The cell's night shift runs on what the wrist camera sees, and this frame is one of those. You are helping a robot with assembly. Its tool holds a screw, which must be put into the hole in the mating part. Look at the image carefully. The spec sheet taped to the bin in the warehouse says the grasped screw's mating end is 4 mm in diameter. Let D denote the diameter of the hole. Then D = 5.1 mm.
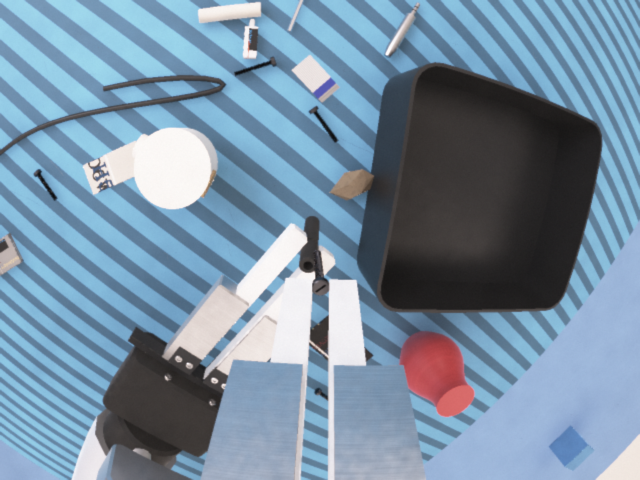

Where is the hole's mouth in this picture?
[308, 265]
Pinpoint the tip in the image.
[317, 253]
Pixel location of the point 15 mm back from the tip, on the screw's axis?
[318, 269]
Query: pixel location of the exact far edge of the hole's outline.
[307, 270]
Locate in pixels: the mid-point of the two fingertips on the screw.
[320, 287]
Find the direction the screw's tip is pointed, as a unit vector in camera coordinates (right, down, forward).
[-0.06, -0.45, 0.89]
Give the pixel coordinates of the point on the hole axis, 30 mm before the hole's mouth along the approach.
[304, 301]
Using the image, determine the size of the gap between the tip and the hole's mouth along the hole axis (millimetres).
3.2
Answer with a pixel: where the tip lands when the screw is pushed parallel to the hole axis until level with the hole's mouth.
[317, 250]
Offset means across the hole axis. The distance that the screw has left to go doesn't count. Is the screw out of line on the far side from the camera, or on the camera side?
On the camera side, 9.3 mm.
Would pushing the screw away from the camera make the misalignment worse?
No
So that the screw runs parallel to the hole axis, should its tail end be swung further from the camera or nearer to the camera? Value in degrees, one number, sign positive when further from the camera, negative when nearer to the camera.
0
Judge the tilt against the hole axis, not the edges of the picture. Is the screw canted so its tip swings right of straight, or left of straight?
Left
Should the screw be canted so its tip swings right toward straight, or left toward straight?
Right
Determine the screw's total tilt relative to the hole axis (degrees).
4
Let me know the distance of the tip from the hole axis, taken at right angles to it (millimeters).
10.1
